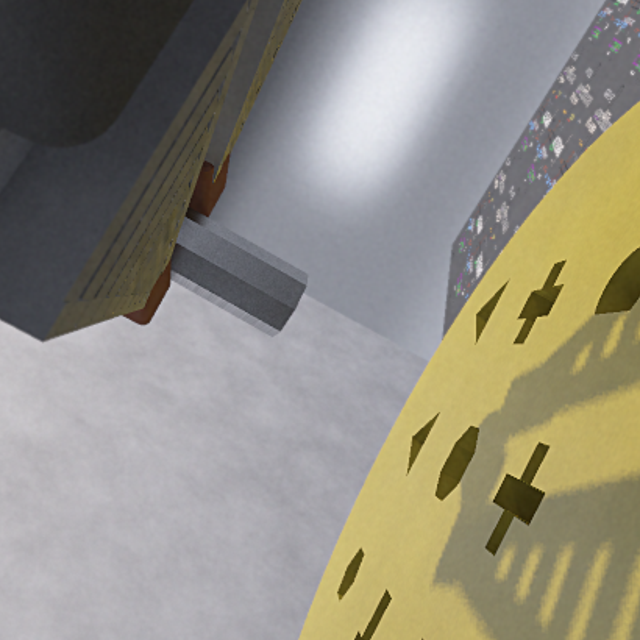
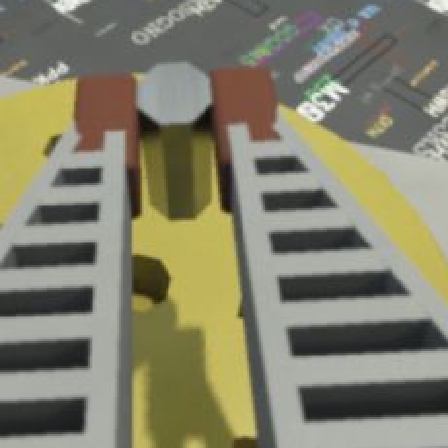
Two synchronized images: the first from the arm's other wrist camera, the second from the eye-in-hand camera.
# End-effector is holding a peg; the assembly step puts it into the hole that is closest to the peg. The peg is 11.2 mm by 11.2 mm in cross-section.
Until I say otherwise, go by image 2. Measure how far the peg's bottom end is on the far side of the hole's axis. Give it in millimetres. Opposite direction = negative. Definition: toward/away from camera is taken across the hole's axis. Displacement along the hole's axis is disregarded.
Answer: -4.0
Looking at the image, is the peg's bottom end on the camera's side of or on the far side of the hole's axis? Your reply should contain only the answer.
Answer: camera's side
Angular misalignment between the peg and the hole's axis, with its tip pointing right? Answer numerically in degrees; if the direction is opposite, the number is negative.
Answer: 2.5
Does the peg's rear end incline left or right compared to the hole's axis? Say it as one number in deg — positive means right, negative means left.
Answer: -2.5
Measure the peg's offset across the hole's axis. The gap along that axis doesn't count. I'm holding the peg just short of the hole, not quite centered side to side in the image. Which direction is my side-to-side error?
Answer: Rightward.
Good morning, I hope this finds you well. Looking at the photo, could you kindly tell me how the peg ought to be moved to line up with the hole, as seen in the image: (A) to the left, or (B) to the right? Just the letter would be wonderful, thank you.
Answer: A
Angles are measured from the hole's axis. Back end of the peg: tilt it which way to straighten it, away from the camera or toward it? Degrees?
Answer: Away from the camera, 9.2°
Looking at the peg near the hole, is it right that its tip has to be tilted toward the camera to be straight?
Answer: Yes
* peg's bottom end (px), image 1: (290, 305)
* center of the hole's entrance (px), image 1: (456, 462)
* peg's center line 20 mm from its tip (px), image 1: (185, 246)
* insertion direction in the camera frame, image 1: [0.87, 0.47, -0.17]
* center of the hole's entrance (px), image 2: (139, 281)
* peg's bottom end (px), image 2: (180, 192)
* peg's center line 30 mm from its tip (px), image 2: (174, 93)
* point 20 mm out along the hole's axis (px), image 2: (136, 224)
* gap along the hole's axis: 34.9 mm
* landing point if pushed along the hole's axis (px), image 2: (179, 297)
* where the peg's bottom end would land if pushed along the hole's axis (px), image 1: (485, 412)
